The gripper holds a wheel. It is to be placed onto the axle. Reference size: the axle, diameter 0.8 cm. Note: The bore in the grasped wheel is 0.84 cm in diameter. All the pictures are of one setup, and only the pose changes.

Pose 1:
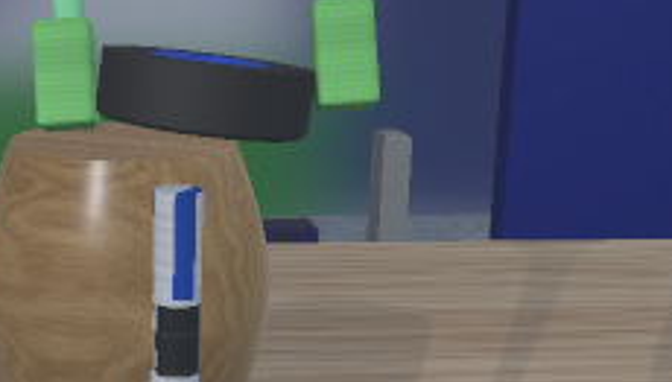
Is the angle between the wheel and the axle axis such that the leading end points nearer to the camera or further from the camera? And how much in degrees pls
3° nearer
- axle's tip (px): (178, 189)

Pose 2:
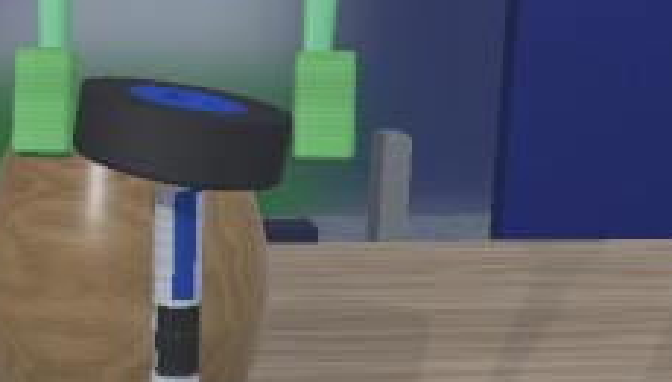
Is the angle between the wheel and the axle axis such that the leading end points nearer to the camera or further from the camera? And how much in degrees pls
1° further
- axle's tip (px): (178, 189)

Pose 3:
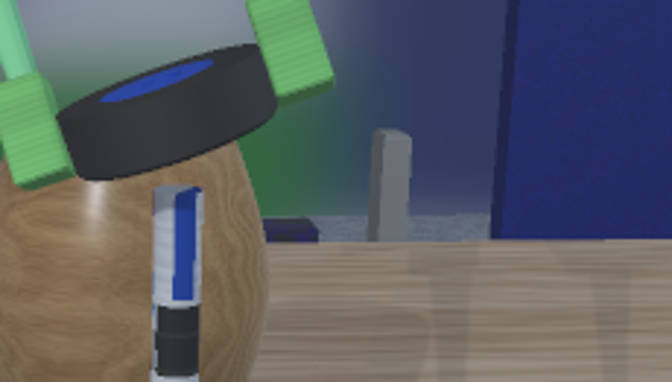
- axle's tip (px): (178, 189)

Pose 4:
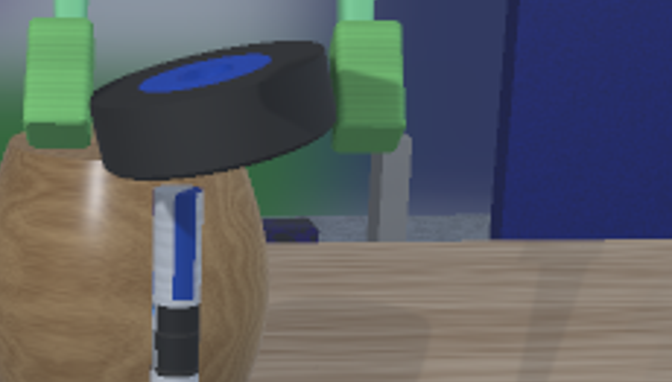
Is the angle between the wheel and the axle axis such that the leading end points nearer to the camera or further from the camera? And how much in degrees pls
4° further
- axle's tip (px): (178, 189)

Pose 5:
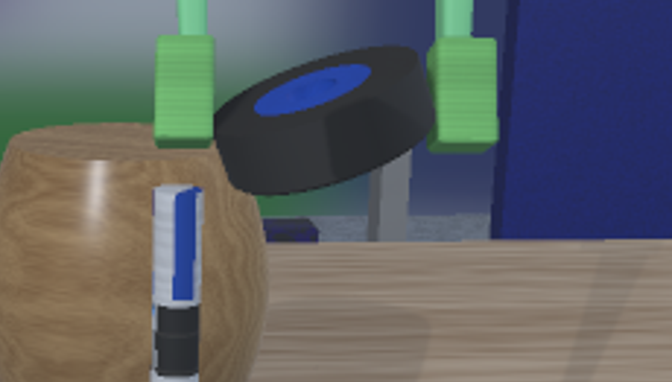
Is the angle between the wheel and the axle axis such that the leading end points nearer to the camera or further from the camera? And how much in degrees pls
8° further
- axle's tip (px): (178, 189)

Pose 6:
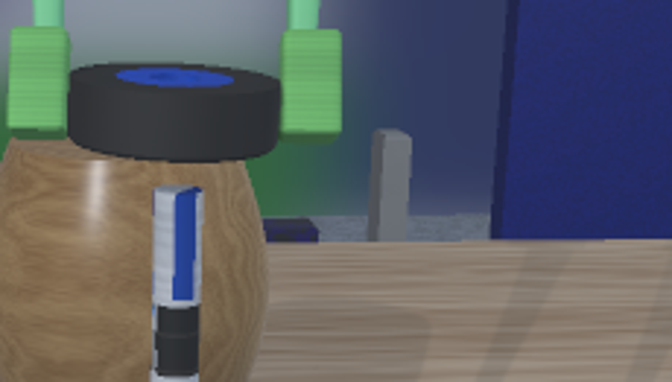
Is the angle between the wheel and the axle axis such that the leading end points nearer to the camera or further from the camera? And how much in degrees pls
1° further
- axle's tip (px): (178, 189)

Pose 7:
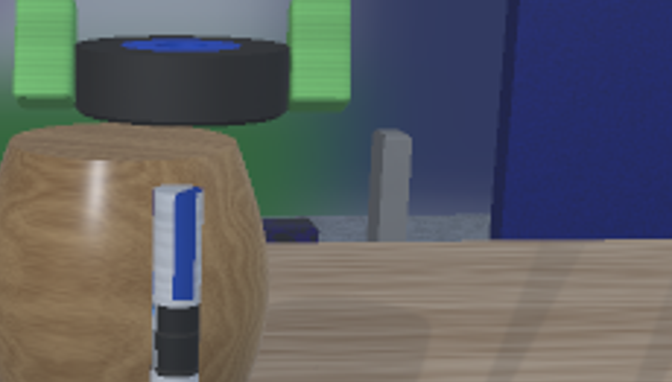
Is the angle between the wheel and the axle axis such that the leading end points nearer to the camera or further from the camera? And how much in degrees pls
0°
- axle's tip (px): (178, 189)

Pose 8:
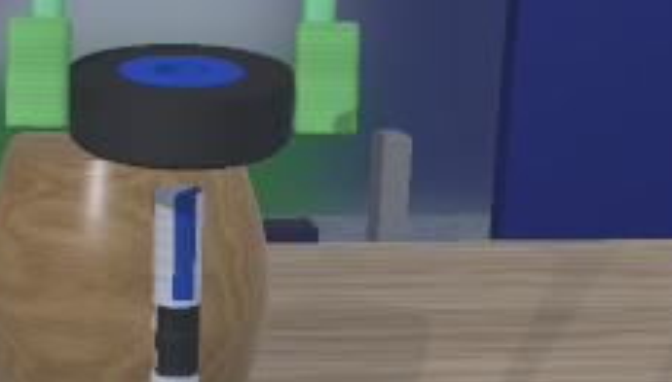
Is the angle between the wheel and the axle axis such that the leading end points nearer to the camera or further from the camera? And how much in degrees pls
8° further
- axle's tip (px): (178, 189)
